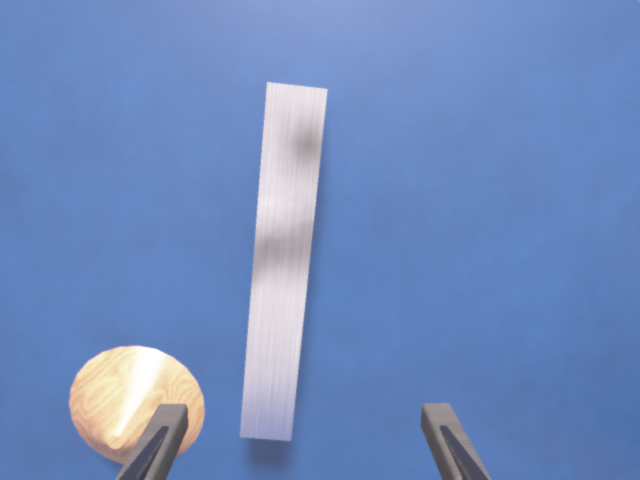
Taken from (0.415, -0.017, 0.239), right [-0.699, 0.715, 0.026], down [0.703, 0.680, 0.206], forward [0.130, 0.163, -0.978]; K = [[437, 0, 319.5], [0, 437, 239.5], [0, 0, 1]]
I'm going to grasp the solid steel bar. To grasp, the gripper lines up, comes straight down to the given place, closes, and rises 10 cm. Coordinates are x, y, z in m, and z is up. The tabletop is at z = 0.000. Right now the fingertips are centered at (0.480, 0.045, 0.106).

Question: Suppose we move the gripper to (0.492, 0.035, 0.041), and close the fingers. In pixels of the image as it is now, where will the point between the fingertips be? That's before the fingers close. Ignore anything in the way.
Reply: (275, 339)

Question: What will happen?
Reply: The fingers miss it, and close on air.
